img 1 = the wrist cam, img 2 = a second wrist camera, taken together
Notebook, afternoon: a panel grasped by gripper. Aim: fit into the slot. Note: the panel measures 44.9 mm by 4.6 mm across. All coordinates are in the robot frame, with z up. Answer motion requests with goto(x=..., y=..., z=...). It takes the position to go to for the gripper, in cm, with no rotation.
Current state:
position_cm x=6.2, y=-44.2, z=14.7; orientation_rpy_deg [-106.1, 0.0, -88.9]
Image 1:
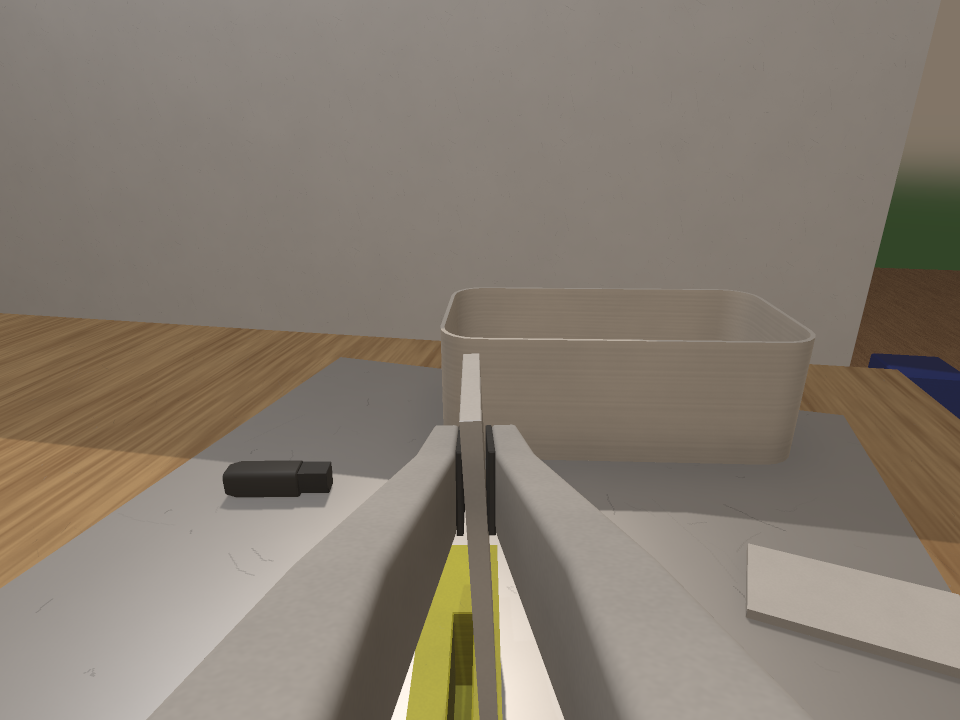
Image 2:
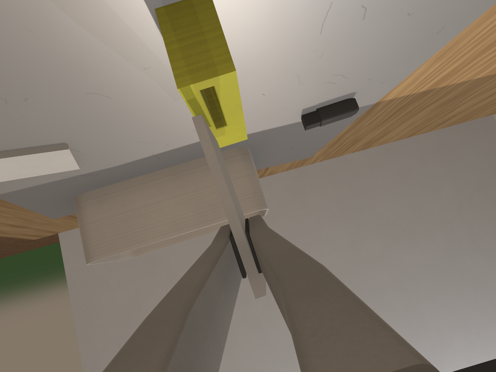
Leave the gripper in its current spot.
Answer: goto(x=6.2, y=-44.2, z=14.7)
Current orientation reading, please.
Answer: [-106.1, 0.0, -88.9]
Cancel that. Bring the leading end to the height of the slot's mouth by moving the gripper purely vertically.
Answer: goto(x=6.2, y=-44.2, z=13.8)
